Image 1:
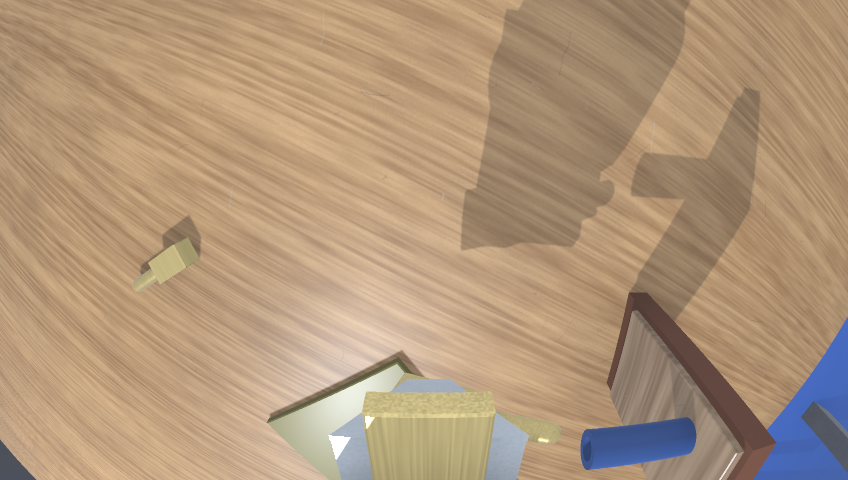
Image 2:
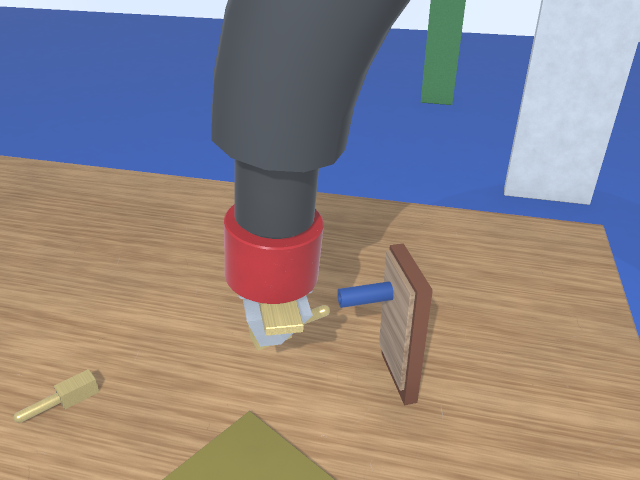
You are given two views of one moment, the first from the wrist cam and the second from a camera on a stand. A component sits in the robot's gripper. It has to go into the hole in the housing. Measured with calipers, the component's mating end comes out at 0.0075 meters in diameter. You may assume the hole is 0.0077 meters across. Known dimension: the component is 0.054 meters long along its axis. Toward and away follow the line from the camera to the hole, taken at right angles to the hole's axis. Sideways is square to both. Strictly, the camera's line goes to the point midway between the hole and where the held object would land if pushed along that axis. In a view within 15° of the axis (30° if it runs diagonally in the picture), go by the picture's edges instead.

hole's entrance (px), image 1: (587, 449)
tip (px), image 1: (560, 435)
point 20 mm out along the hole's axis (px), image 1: (520, 453)
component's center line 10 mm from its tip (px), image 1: (529, 429)
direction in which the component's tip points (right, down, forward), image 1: [0.93, 0.12, -0.35]
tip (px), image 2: (329, 308)
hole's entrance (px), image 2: (339, 298)
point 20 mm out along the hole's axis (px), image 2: (309, 302)
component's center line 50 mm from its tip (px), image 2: (258, 335)
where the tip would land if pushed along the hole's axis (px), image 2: (339, 307)
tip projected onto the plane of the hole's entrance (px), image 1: (581, 433)

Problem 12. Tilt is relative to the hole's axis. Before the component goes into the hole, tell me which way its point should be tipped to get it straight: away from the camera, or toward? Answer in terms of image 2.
Away

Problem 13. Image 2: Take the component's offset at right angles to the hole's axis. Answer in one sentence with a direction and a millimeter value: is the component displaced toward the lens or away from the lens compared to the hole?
It is displaced 4.5 mm away from the lens.

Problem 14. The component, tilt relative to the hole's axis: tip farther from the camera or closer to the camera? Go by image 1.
closer

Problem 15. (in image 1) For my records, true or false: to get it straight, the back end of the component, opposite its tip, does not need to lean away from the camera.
True

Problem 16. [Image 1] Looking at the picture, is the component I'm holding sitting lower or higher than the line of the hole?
higher

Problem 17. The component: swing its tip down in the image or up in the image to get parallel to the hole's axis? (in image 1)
up

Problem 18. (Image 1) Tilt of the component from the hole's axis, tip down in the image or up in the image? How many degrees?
down, 13°
